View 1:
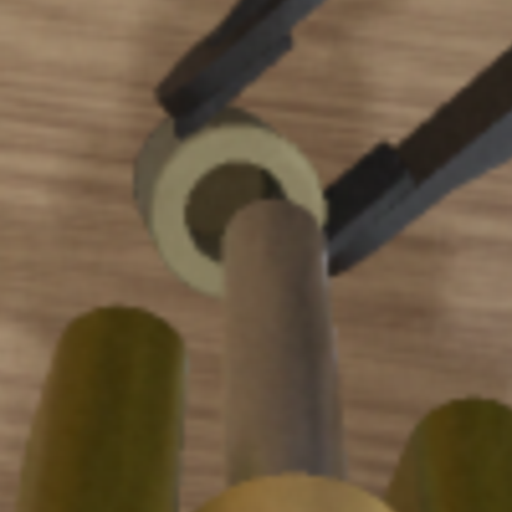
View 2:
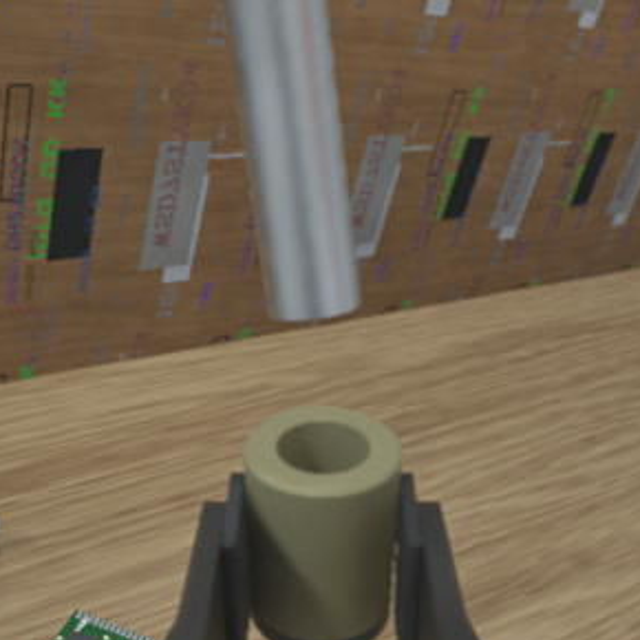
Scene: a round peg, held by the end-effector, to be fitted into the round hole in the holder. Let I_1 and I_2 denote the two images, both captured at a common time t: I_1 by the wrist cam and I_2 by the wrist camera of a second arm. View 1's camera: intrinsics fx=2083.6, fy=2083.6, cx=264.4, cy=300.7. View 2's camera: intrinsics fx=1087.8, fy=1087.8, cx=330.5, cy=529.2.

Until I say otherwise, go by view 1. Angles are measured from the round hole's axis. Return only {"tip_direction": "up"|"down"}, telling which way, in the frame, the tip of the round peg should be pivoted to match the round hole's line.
{"tip_direction": "down"}
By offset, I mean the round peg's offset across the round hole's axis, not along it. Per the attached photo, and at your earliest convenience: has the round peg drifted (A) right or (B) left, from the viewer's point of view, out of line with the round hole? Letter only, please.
A
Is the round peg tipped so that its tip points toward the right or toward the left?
Its tip points toward the right.
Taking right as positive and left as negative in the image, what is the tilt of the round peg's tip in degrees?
6°
